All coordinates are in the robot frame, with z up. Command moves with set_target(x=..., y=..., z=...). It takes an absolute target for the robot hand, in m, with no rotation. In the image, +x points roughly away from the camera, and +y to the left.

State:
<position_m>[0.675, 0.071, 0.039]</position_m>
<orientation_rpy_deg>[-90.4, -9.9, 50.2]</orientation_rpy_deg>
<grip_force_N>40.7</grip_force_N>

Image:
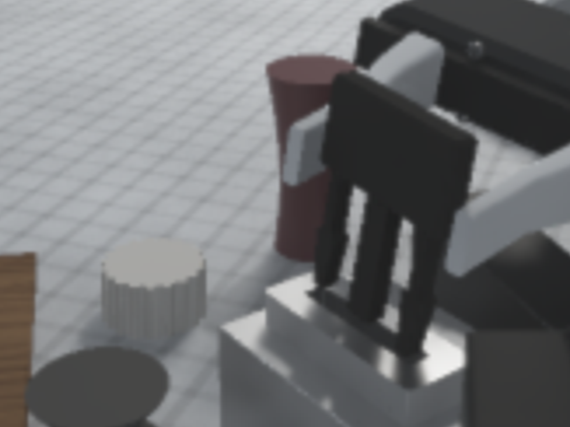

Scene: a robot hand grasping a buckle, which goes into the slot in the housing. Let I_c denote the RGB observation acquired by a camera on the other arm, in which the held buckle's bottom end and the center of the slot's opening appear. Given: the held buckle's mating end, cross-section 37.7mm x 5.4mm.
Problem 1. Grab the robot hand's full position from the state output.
[0.675, 0.071, 0.039]
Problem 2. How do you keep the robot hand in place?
set_target(x=0.675, y=0.071, z=0.039)
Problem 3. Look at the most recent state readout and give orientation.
[-90.4, -9.9, 50.2]
